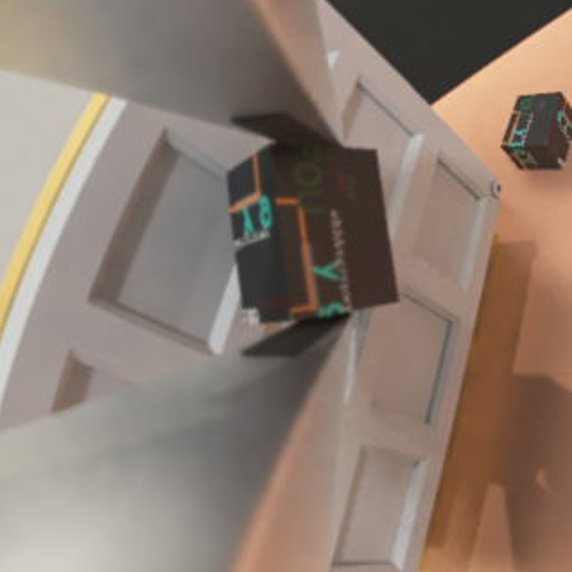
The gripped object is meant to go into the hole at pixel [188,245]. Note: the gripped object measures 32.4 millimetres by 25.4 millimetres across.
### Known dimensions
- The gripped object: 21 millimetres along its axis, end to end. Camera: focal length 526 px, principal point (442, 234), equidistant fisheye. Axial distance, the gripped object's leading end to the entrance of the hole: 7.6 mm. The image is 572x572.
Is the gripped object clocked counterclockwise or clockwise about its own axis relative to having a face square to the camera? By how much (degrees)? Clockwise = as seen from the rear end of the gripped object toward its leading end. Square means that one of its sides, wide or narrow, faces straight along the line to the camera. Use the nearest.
Clockwise, 12°

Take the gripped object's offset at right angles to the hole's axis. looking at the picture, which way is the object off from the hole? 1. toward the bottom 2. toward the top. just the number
1

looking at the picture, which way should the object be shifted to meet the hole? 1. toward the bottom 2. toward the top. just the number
2

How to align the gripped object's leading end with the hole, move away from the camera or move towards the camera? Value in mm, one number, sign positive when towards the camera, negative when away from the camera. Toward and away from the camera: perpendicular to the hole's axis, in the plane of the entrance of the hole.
20.4

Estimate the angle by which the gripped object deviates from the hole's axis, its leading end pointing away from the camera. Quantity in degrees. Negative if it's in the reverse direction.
7

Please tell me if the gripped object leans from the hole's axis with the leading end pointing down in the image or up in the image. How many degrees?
Down, 7°

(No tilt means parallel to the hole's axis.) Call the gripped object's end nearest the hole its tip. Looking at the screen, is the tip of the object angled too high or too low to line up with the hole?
Too low

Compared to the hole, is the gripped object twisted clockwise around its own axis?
No

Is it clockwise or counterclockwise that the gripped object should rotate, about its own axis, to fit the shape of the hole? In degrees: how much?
Clockwise, 29°
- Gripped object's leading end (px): (285, 244)
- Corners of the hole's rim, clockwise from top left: (168, 138), (266, 203), (214, 348), (98, 297)
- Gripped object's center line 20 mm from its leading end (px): (334, 228)
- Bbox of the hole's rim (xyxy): [98, 138, 266, 348]
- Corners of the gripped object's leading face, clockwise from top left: (226, 172), (322, 174), (341, 308), (244, 324)
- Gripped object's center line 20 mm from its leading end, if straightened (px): (345, 239)
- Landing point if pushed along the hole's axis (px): (266, 245)
